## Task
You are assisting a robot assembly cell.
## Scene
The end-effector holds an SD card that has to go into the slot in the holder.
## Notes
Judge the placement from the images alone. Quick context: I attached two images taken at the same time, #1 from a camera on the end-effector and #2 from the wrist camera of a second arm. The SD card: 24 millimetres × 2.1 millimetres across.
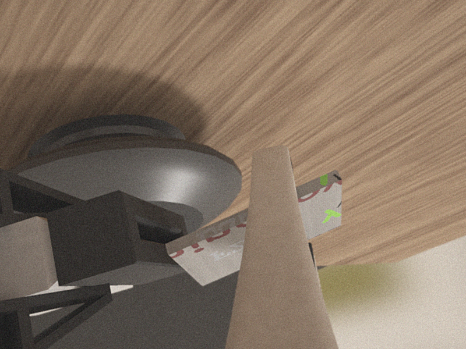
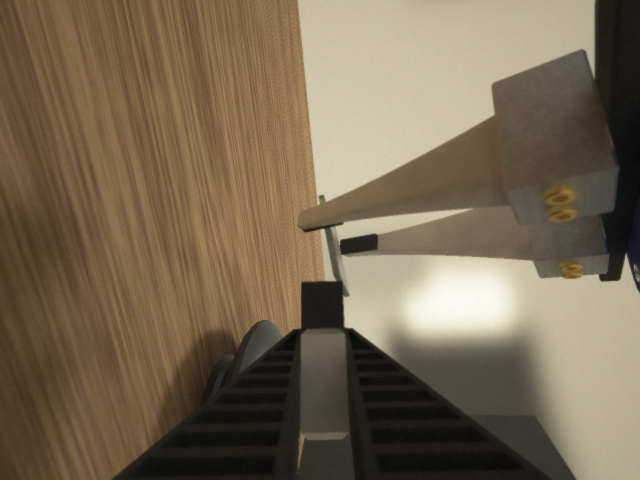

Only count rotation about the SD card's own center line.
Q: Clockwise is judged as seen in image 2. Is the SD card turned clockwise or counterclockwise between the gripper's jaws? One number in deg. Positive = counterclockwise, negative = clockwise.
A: -23

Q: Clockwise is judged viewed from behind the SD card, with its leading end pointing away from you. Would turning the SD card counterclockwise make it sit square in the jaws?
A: No

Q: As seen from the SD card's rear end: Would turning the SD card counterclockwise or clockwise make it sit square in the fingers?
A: Clockwise

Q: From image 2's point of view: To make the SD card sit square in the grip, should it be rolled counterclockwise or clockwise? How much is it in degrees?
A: 23° counterclockwise
